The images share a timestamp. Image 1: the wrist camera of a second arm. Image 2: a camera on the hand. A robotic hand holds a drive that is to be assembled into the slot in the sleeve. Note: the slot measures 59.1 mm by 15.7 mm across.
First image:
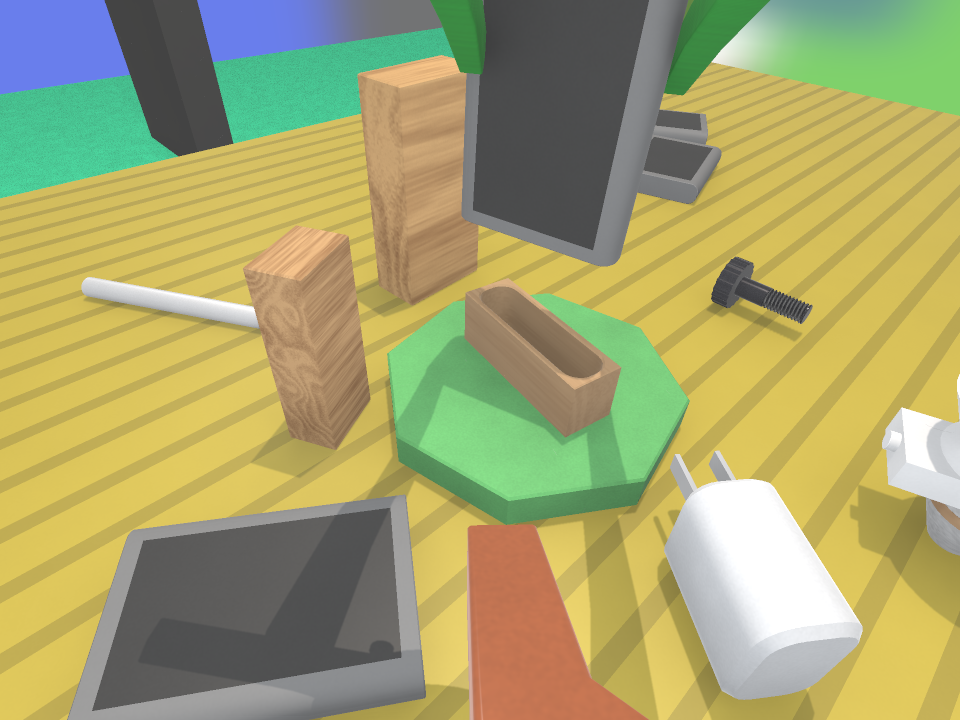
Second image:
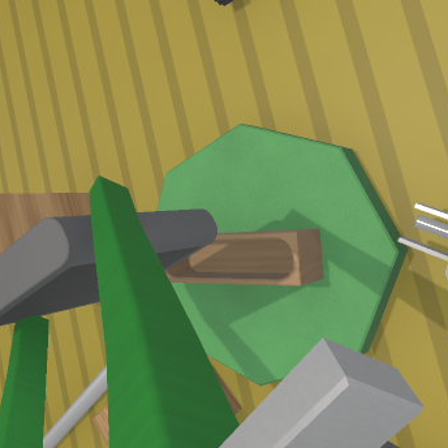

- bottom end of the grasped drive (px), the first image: (537, 234)
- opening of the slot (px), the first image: (537, 326)
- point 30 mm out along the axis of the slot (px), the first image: (546, 251)
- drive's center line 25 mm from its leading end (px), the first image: (548, 161)
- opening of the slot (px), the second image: (221, 259)
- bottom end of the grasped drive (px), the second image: (156, 255)
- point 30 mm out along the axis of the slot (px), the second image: (180, 267)
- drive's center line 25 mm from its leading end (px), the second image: (117, 262)
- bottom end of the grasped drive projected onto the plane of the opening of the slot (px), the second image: (198, 249)
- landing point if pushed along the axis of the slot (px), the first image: (529, 308)
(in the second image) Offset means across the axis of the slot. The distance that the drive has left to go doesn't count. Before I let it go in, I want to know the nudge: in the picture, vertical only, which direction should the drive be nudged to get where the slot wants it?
Down
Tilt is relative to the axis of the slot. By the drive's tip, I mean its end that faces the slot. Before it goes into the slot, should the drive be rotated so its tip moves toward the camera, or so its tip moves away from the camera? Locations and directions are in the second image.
It should be rotated so its tip moves toward the camera.
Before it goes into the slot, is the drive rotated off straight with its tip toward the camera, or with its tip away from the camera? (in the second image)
It's rotated with its tip away from the camera.
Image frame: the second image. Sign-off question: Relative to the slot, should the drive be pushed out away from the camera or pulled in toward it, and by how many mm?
In toward the camera, 9.7 mm
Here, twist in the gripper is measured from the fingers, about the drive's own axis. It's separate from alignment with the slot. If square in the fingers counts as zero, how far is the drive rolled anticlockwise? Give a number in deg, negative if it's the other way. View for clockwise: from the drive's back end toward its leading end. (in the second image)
-22
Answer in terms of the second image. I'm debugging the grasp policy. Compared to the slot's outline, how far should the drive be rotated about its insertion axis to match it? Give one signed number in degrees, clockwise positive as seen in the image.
26°
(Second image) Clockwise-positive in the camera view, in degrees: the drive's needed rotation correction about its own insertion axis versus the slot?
26°
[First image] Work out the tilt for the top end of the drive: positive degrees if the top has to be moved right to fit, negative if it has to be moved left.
-2°
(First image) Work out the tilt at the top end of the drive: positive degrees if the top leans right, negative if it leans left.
+2°
